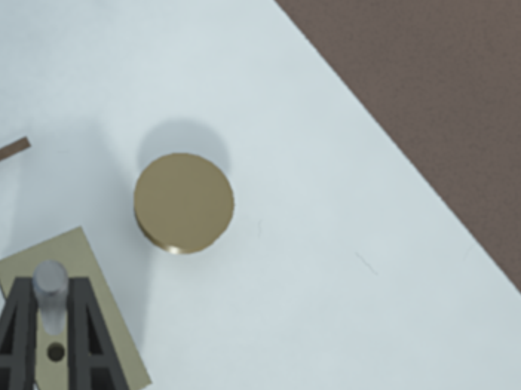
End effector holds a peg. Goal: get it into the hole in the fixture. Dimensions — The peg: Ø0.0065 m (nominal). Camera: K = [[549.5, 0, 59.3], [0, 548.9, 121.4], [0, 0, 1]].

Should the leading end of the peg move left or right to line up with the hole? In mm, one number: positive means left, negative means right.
0
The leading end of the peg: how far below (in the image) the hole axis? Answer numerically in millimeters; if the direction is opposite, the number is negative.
-4
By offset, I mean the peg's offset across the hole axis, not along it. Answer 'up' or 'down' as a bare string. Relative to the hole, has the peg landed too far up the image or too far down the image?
up
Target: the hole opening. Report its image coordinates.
(55, 352)
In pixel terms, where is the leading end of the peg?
(54, 324)
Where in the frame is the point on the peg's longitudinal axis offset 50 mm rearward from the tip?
(51, 297)
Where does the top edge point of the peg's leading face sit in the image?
(54, 315)
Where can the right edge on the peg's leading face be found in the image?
(62, 324)
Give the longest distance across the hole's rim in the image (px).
21 px
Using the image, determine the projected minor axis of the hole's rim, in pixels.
19 px
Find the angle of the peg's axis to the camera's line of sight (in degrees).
6°
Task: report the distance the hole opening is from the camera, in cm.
24.0 cm
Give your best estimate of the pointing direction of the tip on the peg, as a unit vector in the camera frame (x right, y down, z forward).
[0.00, 0.44, 0.90]
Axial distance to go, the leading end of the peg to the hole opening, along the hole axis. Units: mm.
Hard to tell from nearly end-on: about 60 to 85 mm. A look from the side would help.
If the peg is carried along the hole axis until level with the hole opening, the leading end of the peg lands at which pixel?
(55, 342)
